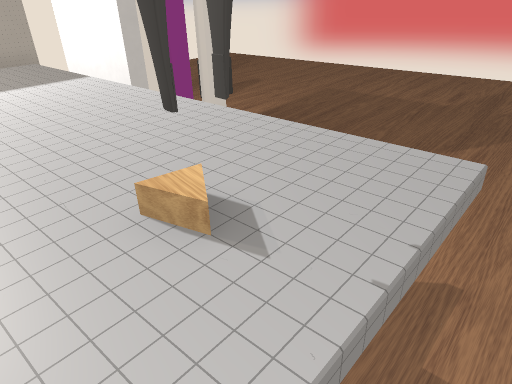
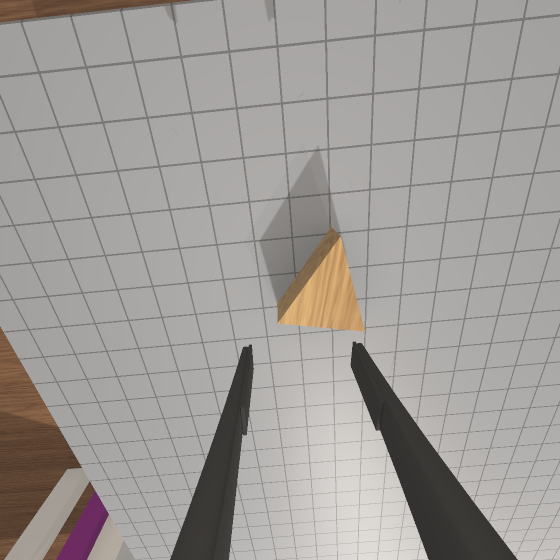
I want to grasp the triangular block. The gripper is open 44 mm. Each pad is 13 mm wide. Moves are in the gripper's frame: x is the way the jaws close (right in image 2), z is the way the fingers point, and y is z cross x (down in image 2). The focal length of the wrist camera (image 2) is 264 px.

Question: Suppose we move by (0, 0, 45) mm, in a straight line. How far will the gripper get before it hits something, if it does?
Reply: All the way
